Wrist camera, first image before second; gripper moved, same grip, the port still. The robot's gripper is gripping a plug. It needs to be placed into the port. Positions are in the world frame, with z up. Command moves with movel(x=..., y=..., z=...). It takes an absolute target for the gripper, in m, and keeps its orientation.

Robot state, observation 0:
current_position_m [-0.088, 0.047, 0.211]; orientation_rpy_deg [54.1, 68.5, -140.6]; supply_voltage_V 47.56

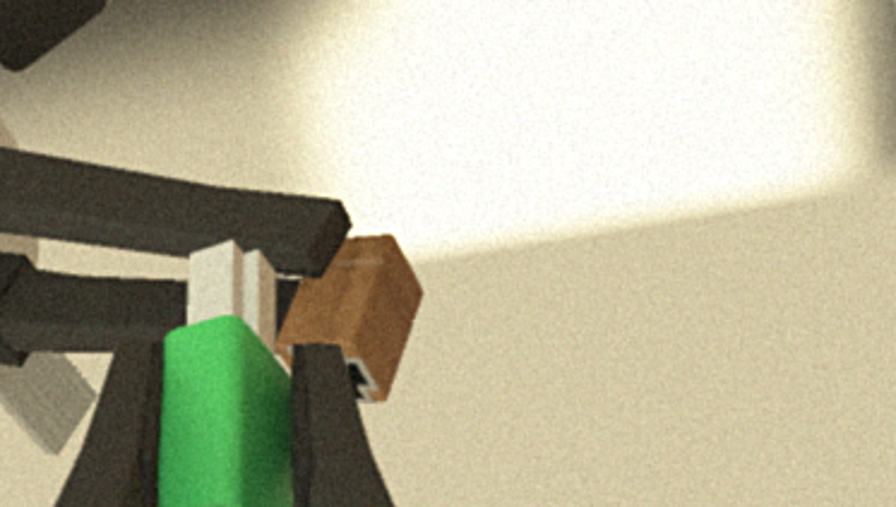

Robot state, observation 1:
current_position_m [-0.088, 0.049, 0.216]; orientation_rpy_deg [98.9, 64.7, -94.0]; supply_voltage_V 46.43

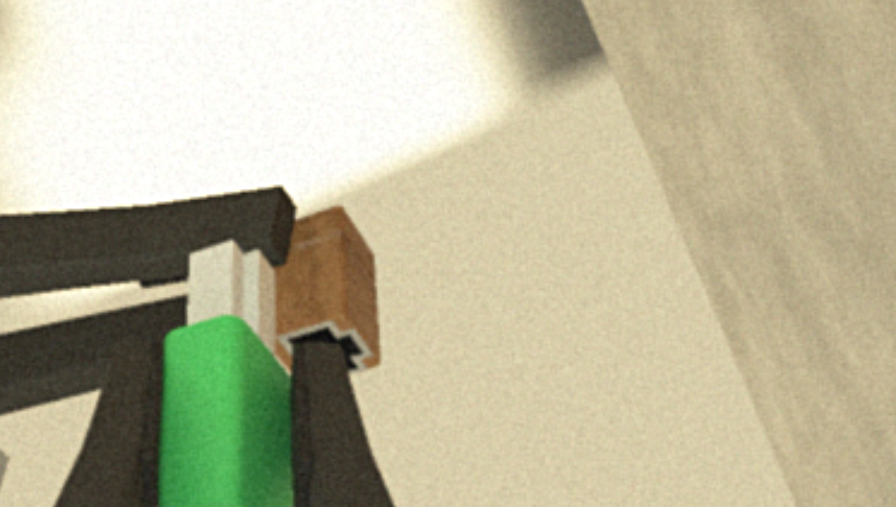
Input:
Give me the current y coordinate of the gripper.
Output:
0.049 m

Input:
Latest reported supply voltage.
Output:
46.43 V

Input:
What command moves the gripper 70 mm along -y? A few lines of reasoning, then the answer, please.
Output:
Now at [-0.088, 0.049, 0.216]
Move by [0.000, -0.070, 0.000]
x: -0.088 + 0.000 = -0.088
y: 0.049 - 0.070 = -0.021
z: 0.216 + 0.000 = 0.216
Answer: movel(x=-0.088, y=-0.021, z=0.216)

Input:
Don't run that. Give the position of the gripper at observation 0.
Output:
[-0.088, 0.047, 0.211]
